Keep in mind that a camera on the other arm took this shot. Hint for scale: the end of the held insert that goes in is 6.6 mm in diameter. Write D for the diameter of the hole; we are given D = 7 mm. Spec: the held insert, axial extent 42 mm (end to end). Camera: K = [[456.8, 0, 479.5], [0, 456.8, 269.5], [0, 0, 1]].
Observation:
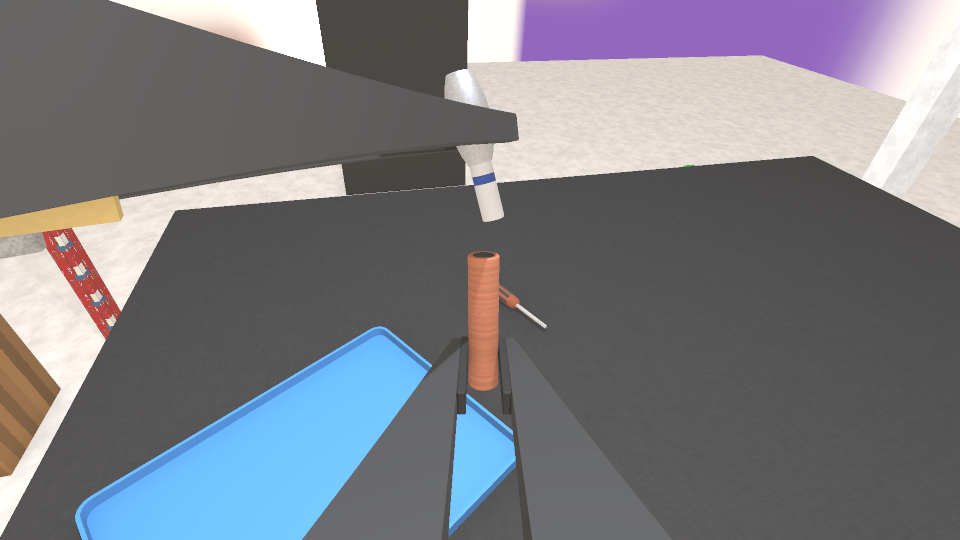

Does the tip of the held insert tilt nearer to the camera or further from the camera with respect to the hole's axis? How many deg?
nearer, 1°
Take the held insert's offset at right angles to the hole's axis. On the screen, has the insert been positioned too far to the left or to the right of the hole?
It has been positioned too far to the right.
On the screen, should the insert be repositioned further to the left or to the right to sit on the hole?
It should be repositioned further to the left.
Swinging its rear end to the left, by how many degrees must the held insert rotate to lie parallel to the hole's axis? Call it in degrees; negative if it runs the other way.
-14
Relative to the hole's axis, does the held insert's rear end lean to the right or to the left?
left
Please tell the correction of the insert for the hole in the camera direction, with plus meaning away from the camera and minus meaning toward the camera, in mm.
+3.7 mm
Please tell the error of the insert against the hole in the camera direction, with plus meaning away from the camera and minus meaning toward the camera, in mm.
-3.7 mm
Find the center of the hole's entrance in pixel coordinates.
(483, 254)
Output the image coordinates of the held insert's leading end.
(493, 218)
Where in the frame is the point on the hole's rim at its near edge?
(483, 257)
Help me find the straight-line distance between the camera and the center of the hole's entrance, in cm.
14.5 cm
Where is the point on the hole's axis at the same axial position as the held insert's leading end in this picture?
(483, 216)
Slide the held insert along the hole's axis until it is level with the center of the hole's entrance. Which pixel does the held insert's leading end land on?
(493, 257)
